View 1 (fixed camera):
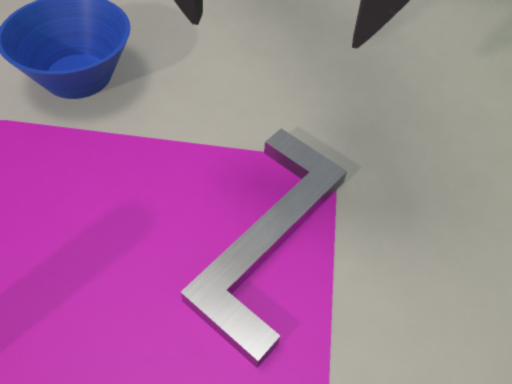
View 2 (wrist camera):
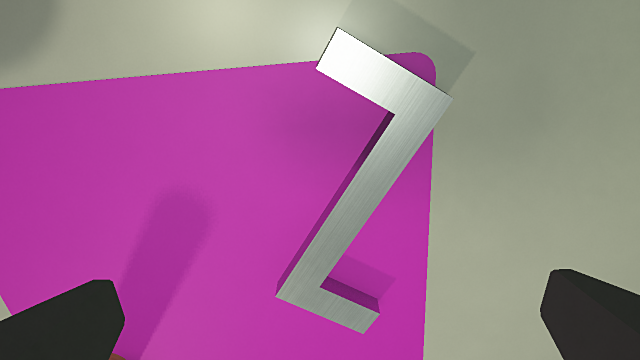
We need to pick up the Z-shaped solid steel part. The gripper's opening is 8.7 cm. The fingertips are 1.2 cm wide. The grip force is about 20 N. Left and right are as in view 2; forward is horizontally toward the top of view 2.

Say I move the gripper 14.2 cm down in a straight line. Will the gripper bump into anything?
Yes
